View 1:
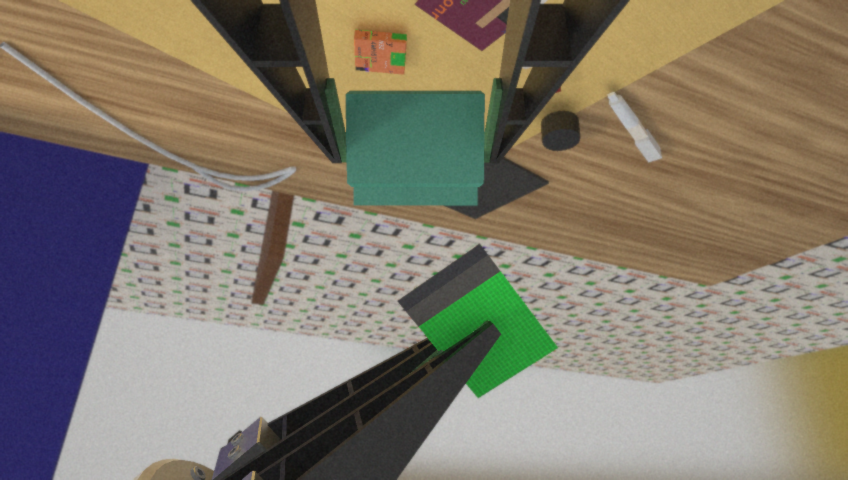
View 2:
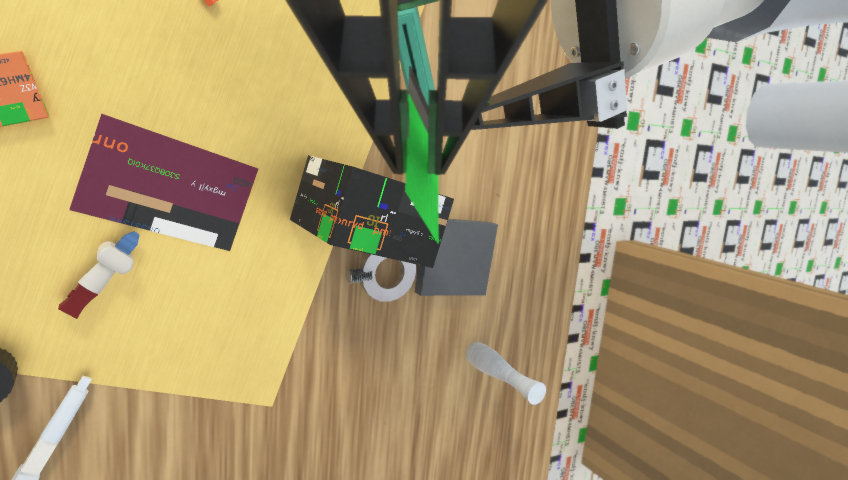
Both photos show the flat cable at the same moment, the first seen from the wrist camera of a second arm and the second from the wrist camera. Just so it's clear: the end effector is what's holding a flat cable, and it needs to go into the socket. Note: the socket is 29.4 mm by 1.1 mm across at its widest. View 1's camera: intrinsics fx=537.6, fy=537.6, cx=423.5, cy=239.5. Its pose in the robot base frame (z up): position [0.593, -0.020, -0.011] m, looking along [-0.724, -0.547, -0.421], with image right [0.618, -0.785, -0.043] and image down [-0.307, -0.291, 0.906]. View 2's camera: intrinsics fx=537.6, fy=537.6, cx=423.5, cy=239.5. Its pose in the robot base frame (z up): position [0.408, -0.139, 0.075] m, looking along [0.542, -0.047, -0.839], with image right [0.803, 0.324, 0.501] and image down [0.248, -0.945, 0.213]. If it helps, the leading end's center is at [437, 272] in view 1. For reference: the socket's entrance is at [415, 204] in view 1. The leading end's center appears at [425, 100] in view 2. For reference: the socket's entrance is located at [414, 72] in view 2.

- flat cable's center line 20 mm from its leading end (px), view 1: [478, 324]
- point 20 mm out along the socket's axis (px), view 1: [415, 274]
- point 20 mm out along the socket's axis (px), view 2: [412, 82]
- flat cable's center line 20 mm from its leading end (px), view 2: [424, 156]
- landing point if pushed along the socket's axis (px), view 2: [426, 90]
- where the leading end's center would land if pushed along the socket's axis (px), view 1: [438, 205]
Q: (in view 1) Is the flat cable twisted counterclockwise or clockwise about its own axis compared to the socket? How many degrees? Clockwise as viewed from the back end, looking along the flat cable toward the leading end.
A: counterclockwise, 3°
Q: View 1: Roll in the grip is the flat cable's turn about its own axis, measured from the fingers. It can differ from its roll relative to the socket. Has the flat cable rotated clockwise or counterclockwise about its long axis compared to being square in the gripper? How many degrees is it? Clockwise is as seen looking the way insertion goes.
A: counterclockwise, 17°
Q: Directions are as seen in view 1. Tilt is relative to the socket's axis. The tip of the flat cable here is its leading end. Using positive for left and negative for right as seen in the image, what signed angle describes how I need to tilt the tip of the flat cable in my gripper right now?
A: -37°
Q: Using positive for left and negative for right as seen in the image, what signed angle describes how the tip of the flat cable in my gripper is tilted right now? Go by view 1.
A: 37°
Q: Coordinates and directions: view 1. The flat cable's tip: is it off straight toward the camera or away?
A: Toward, by 10°.
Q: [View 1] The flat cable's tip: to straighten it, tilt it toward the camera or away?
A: Away, by 10°.
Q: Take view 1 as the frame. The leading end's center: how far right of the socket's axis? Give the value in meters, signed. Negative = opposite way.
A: 0.0062
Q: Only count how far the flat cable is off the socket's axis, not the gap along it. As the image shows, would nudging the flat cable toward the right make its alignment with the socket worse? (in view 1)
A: Yes
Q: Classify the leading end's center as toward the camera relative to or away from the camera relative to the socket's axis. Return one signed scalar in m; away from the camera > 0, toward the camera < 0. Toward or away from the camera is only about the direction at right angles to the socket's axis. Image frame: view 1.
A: -0.0024
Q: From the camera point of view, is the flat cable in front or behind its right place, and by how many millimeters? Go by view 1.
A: In front, 2.4 mm
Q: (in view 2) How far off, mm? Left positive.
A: -3.7 mm
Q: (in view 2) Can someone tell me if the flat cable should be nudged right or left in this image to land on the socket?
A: It should be nudged left.
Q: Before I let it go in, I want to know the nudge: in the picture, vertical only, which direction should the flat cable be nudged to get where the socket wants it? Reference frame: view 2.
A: Up
